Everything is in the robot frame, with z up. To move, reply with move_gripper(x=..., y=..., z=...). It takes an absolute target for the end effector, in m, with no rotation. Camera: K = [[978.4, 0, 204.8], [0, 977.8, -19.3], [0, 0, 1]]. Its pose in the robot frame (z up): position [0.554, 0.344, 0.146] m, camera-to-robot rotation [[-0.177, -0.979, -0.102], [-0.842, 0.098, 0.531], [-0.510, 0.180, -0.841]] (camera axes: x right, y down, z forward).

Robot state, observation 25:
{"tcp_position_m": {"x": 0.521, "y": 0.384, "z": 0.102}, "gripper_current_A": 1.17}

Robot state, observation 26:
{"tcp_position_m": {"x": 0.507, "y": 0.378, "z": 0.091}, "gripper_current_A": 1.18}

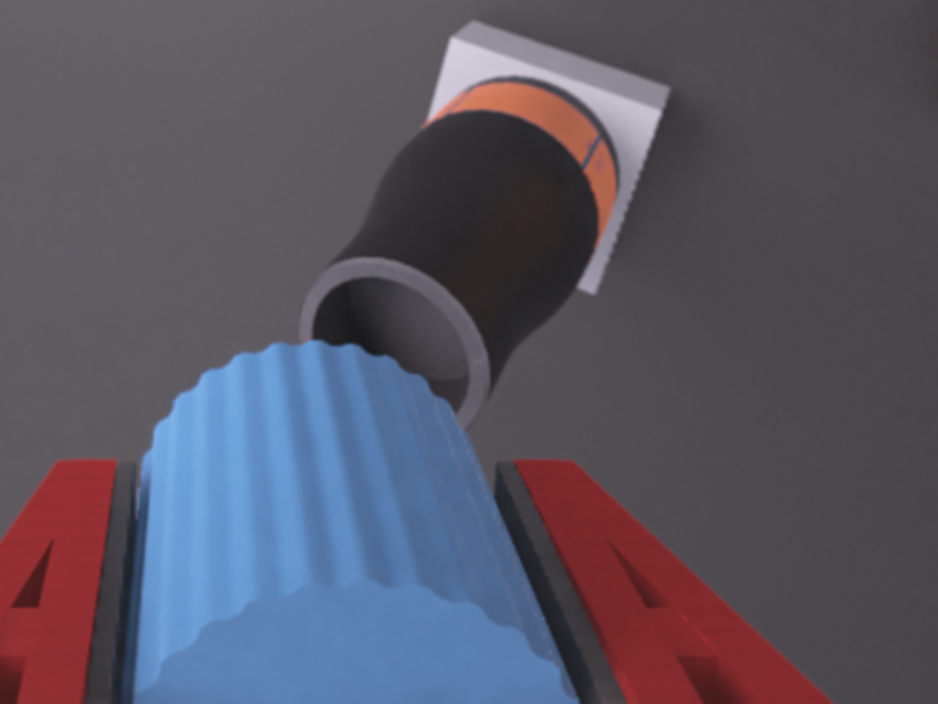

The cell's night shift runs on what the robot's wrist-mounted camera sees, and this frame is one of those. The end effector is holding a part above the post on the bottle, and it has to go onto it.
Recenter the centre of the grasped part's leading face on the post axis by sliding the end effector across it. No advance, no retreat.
move_gripper(x=0.506, y=0.381, z=0.091)

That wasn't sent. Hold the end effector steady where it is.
move_gripper(x=0.507, y=0.378, z=0.091)

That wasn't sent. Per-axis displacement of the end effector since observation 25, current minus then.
{"x": -0.014, "y": -0.006, "z": -0.011}
